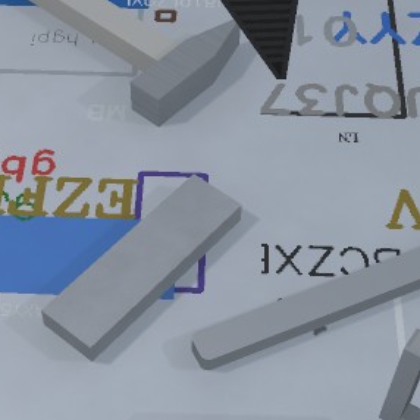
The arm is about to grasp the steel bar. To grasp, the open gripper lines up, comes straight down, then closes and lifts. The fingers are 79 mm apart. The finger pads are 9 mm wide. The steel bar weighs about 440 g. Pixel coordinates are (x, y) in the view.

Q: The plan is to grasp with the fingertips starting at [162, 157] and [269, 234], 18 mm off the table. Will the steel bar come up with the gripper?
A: No
